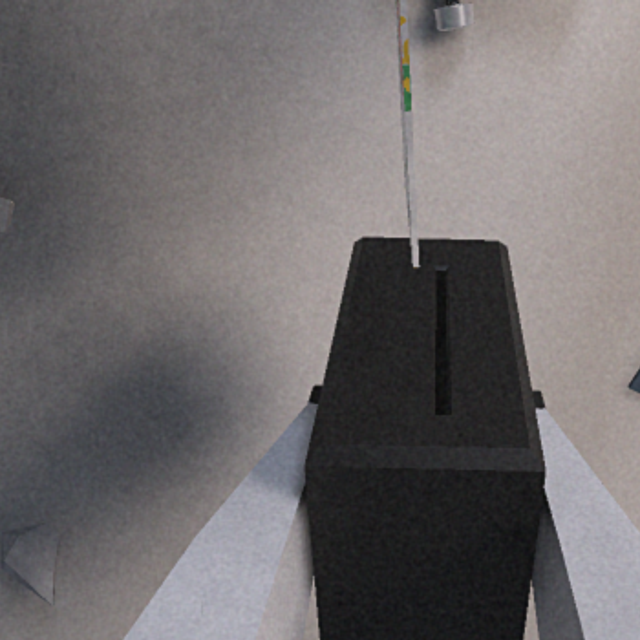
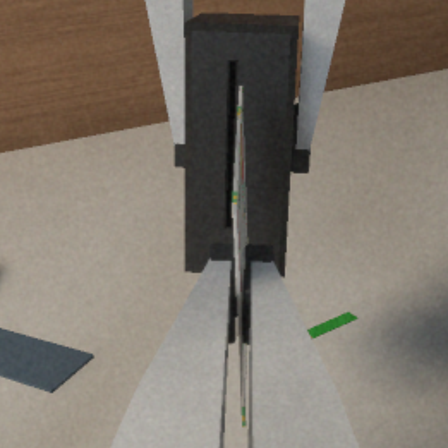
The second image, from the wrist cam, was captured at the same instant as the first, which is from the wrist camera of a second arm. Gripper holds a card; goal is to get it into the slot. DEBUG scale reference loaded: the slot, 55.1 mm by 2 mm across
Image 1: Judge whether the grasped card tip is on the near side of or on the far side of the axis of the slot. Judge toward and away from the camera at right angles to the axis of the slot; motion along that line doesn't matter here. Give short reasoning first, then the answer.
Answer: Image 1: leading end at [410, 219], slot at [441, 329]
Image 2: leading end at [243, 174], slot at [230, 148]
Let g be the gap along the axis, d the offset away from image 1's camera, and s the offset to the right in image 1
s ≈ -5.8 mm
In image 1 it looks 18.7 mm out along the axis: 0.88 g + 0.47 d + 0.01 s = 18.7
In image 2 it looks 5.7 mm out along the axis: 0.24 g + 0.92 d + 0.31 s = 5.7
Solving: g = 19.7 mm, d = 3.0 mm
Answer: far side
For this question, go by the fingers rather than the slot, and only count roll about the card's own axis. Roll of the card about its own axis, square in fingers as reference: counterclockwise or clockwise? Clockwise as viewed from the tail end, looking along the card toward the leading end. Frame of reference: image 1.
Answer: counterclockwise
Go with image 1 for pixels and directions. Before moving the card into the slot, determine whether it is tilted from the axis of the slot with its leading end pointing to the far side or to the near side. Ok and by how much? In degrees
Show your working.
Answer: Leading end at [410, 219]
30 mm back along its center line: [400, 24]
If it were straight, that would be at [412, 26]
The difference has a component of 3.3 px to the far side
At about 1.12 px/mm, that's 3.3 / 1.12 = 2.9 mm
Its tail end leans asin(2.9 / 30) = 6° that way, so its leading end points to the near side
Answer: near side, 6°
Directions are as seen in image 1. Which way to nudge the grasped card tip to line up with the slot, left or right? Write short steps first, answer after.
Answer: Leading end at [410, 219], slot at [441, 329]
Gap along the axis ≈ 19.6 mm
Pushed straight in, it lands at [410, 320]
Its miss has a component of 31.2 px left
Scale that way ≈ 5.38 px/mm
Offset = 31.2 / 5.38 = 5.8 mm
Answer: right
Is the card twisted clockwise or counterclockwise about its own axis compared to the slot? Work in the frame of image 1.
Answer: counterclockwise
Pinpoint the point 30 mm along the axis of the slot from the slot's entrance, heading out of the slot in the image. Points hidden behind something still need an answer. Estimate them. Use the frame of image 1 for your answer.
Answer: [446, 164]
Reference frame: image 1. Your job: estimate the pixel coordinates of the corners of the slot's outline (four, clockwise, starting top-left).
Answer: [436, 268], [445, 268], [447, 411], [434, 411]
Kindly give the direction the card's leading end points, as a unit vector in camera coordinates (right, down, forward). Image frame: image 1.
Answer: [0.03, 0.86, 0.50]
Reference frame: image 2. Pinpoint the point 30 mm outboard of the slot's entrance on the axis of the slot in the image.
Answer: [221, 172]
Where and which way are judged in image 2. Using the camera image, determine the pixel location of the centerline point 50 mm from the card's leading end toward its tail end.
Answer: [241, 246]
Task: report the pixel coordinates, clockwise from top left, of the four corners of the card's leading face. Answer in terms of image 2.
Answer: [239, 90], [242, 90], [247, 249], [245, 249]
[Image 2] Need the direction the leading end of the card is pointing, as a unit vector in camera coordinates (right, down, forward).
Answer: [0.02, -0.48, 0.88]
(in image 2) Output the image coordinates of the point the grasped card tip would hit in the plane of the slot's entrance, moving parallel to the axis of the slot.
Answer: [248, 158]
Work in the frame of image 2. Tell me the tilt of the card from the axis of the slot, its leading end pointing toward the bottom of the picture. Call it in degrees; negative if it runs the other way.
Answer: -6
